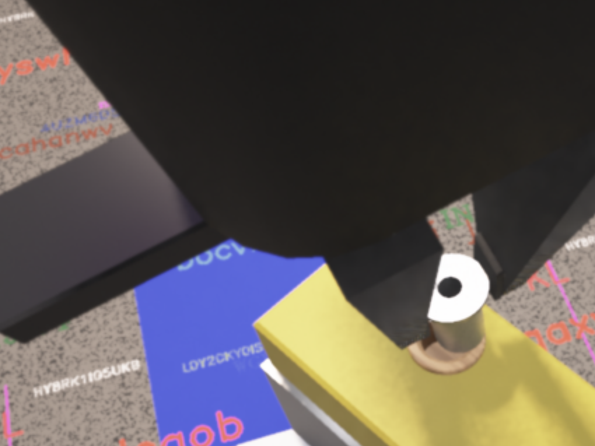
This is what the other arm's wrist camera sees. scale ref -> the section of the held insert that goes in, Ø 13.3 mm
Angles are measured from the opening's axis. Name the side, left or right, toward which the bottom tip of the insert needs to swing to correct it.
left
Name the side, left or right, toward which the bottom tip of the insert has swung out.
right
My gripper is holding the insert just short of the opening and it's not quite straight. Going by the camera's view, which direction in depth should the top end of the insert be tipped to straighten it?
Away from the camera
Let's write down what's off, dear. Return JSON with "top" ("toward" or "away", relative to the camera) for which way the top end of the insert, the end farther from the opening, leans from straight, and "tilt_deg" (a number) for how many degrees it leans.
{"top": "toward", "tilt_deg": 3}
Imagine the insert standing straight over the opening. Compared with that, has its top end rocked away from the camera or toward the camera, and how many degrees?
Toward the camera, 3 degrees.
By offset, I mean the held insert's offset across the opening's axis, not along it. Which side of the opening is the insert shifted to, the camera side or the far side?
The far side, 0.6 mm.
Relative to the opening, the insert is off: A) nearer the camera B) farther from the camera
B
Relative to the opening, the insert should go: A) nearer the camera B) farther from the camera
A
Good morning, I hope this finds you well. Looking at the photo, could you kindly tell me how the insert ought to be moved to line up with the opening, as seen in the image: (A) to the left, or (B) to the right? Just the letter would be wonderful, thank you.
A
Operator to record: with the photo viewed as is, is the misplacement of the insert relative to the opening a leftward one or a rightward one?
Rightward
